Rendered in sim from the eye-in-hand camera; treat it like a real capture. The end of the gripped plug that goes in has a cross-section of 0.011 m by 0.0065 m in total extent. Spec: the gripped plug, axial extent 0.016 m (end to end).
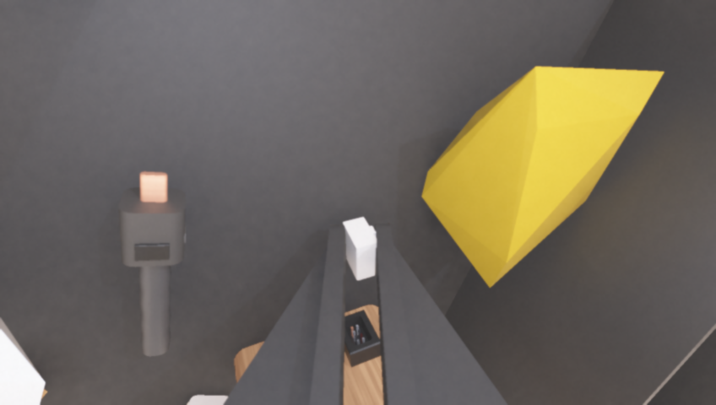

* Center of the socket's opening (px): (357, 330)
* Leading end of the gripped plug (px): (360, 266)
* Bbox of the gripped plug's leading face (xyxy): [345, 253, 375, 281]
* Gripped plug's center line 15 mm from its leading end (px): (360, 233)
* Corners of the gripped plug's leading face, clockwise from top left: (345, 257), (363, 253), (375, 275), (357, 281)
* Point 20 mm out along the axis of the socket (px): (352, 289)
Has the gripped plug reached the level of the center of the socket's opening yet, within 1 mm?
No
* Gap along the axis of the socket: 24.0 mm
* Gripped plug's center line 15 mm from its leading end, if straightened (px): (357, 230)
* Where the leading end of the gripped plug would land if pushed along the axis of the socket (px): (364, 315)
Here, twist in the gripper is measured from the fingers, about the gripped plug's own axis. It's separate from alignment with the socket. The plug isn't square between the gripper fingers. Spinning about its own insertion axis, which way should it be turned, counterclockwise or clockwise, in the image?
clockwise
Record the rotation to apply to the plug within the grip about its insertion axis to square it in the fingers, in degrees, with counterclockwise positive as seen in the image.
-20°
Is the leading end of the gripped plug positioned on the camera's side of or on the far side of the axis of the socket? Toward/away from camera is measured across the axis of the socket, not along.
Far side
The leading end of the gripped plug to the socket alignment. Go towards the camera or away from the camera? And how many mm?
Towards, 6.3 mm
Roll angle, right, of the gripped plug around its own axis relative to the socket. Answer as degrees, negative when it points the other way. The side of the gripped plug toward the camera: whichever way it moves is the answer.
-1
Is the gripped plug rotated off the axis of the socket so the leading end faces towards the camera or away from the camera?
Away
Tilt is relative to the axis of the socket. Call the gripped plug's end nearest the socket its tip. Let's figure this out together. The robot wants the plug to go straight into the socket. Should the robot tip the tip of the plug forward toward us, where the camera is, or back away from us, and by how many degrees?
Forward toward us, 6 degrees.
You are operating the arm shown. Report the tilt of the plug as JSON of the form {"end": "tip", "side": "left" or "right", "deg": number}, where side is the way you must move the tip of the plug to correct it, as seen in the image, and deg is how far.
{"end": "tip", "side": "right", "deg": 3}
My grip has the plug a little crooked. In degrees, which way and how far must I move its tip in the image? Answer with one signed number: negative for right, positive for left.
-3°
